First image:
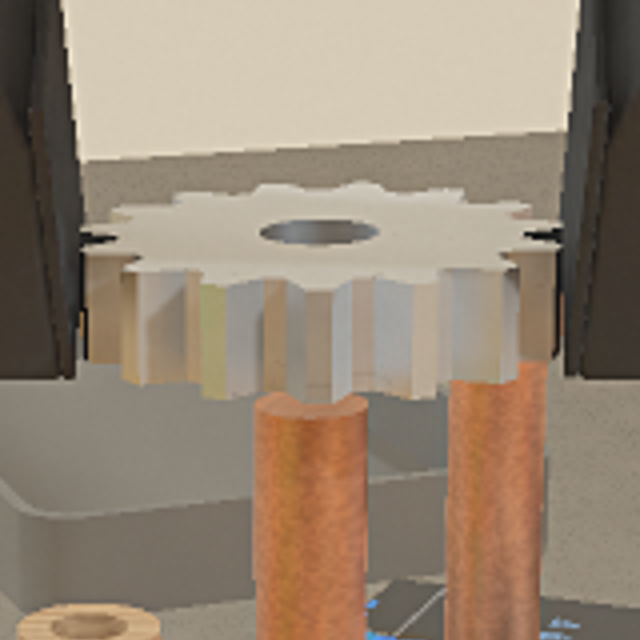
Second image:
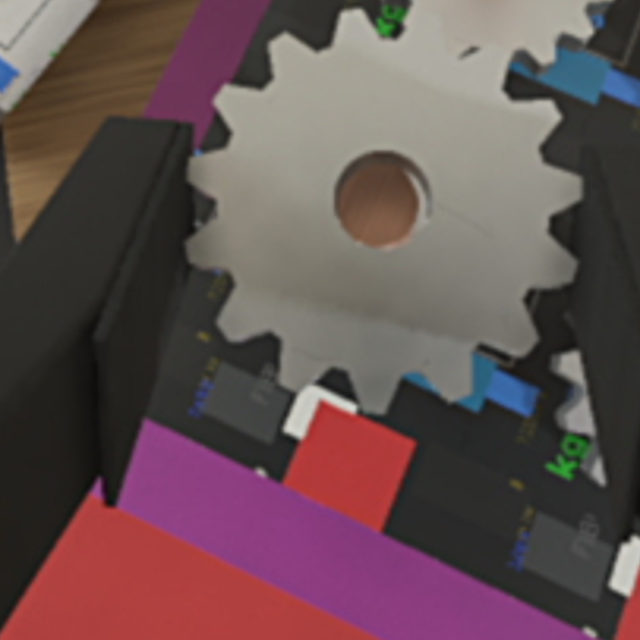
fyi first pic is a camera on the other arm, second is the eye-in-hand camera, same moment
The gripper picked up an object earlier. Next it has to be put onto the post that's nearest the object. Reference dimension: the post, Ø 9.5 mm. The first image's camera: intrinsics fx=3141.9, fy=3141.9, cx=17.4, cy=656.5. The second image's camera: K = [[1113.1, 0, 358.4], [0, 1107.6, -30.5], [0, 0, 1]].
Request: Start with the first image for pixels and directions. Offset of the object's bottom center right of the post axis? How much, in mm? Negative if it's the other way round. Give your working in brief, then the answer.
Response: Bottom at (318, 339), post at (311, 403)
Gap along the axis ≈ 5.8 mm
Pushed straight on, it lands at (318, 408)
Its miss has a component of 7.0 px right
Scale that way ≈ 12.07 px/mm
Offset = 7.0 / 12.07 = 0.6 mm
Answer: 0.6
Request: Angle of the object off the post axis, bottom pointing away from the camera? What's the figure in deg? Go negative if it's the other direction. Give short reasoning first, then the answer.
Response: Bottom at (318, 339)
10 mm back along its center line: (319, 219)
If it were straight, that would be at (319, 219)
The difference has a component of 0.0 px away from the camera
At about 2.64 px/mm, that's 0.0 / 2.64 = 0.0 mm
Its tail end leans asin(0.0 / 10) = 0° that way
Answer: 0
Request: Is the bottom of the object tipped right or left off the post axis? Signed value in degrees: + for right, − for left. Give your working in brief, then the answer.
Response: Bottom at (318, 339)
10 mm back along its center line: (319, 219)
If it were straight, that would be at (319, 219)
The difference has a component of 0.0 px left
At about 12.36 px/mm, that's 0.0 / 12.36 = 0.0 mm
Its tail end leans asin(0.0 / 10) = 0° that way
Answer: 0
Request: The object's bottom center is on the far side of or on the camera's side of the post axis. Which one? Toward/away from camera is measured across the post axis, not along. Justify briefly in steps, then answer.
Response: Bottom at (318, 339), post at (311, 403)
Gap along the axis ≈ 5.8 mm
Pushed straight on, it lands at (318, 408)
Its miss has a component of 4.5 px towards the camera
Scale that way ≈ 3.25 px/mm
Offset = 4.5 / 3.25 = 1.4 mm
Answer: Camera's side
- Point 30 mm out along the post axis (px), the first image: (313, 41)
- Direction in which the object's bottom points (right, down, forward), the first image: [0.03, 0.94, 0.34]
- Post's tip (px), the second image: (377, 203)
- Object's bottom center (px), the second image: (382, 209)
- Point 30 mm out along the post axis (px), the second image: (377, 160)
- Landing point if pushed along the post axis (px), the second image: (381, 216)
